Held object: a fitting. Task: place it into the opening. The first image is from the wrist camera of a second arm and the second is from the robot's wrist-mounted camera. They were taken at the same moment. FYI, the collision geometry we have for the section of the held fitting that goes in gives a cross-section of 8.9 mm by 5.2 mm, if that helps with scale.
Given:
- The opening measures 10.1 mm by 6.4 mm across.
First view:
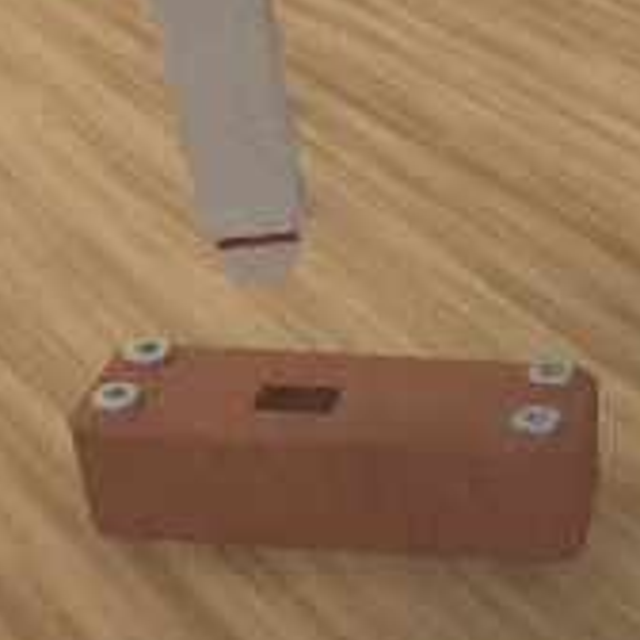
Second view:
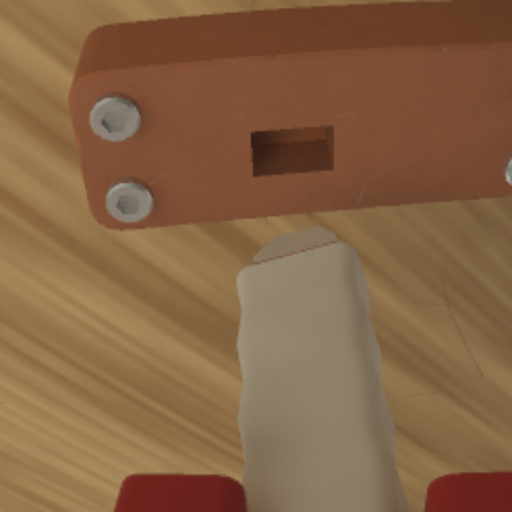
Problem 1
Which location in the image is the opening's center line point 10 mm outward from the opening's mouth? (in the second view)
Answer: [301, 196]
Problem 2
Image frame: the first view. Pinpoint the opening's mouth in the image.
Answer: [297, 398]
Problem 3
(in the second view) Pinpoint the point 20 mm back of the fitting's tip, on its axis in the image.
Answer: [312, 375]
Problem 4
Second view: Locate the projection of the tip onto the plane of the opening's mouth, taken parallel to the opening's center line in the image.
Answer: [285, 163]
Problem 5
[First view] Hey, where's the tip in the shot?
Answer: [267, 278]
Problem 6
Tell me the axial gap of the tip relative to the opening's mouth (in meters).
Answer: 0.0163
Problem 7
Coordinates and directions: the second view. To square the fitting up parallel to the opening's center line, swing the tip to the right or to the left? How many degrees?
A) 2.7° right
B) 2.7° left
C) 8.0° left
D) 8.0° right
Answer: B
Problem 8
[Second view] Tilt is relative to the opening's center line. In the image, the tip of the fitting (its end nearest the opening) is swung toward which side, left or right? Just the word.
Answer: right
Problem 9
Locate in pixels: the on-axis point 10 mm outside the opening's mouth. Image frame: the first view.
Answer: [286, 322]
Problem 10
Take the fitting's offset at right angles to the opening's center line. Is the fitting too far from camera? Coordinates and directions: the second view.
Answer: Yes
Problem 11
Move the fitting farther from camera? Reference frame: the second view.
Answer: No
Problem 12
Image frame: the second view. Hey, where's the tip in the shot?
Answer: [299, 241]
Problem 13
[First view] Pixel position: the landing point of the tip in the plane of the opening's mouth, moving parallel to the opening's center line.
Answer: [285, 404]
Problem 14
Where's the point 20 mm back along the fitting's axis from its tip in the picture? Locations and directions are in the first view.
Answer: [232, 104]
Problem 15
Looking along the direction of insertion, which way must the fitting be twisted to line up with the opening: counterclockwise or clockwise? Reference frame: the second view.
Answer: clockwise
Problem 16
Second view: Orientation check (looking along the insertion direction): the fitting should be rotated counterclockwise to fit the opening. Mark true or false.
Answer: False
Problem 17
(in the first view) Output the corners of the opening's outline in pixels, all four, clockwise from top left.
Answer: [263, 383], [344, 388], [331, 414], [249, 409]
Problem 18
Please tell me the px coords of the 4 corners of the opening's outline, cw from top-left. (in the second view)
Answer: [250, 132], [333, 125], [333, 170], [253, 176]
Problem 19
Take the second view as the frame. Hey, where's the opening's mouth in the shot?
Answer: [292, 151]
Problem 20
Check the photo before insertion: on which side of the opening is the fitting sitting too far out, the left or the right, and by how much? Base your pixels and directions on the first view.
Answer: The left, 1.5 mm
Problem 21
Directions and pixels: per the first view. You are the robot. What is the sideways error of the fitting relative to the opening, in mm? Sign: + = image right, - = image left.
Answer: -1.5 mm
